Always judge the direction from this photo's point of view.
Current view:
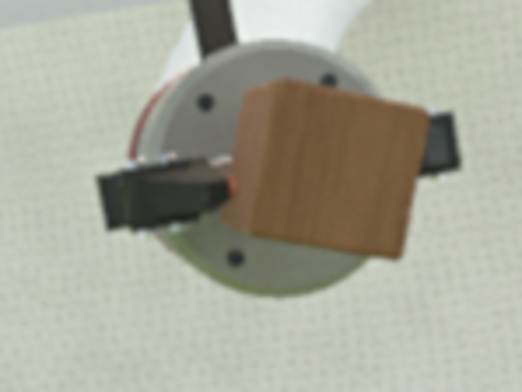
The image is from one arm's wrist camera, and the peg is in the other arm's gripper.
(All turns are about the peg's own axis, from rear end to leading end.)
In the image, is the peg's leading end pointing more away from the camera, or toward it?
toward

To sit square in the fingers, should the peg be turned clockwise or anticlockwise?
anticlockwise
